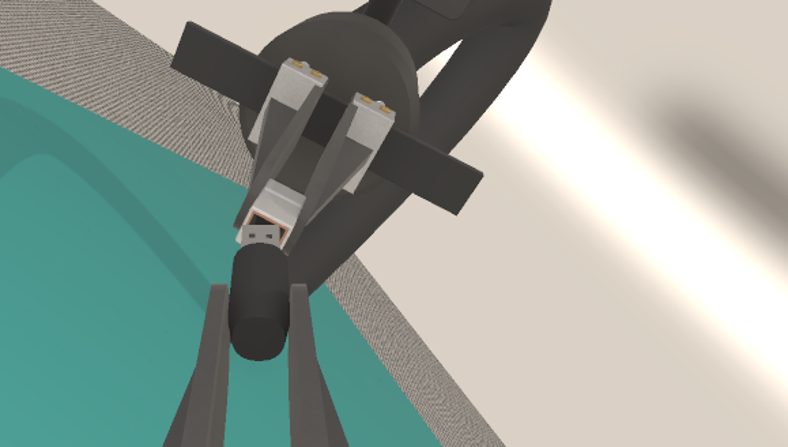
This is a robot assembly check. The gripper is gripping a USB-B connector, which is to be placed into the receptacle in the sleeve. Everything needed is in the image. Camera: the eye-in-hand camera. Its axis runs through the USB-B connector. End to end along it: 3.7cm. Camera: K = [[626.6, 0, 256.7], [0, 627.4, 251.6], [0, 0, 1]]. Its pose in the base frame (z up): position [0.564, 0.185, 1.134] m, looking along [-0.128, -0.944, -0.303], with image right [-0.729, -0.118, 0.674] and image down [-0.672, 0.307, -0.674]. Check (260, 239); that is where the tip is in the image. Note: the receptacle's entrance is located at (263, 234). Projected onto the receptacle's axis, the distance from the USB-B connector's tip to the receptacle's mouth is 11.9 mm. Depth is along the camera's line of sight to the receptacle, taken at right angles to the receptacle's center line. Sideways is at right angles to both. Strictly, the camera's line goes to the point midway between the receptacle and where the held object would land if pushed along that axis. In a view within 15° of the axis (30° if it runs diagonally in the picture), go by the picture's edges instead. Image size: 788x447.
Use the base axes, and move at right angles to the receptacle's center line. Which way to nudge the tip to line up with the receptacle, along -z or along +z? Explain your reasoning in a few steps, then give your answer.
Move right ≈ 0.1 mm, along [-0.96, 0.04, 0.28]
Move farther from the camera ≈ 4.5 mm, along [-0.28, -0.15, -0.95]
z: 0.1 × 0.28 + 4.5 × -0.95 = -4.2 mm
So: -z
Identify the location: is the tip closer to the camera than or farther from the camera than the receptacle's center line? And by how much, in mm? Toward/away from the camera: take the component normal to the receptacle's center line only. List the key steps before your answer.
Tip at (260, 239), receptacle at (263, 234)
Gap along the axis ≈ 11.9 mm
Pushed straight in, it lands at (271, 219)
Its miss has a component of 17.2 px closer to the camera
Scale that way ≈ 3.79 px/mm
Offset = 17.2 / 3.79 = 4.5 mm
So: closer, 4.5 mm
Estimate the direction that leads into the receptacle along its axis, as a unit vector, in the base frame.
[0.01, -0.99, 0.15]
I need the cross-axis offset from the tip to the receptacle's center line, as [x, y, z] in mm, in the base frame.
[-1.3, -0.7, -4.3]
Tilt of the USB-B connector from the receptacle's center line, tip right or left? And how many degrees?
left, 12°
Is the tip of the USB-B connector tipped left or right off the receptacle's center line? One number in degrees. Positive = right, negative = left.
-12
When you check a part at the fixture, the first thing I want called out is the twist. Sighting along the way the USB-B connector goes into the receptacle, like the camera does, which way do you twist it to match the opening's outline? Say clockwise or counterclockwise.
clockwise
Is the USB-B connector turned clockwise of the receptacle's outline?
No.
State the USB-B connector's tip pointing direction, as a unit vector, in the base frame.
[0.20, -0.98, 0.06]
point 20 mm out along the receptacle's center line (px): (244, 270)
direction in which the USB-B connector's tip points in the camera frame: [0.02, -0.48, 0.88]
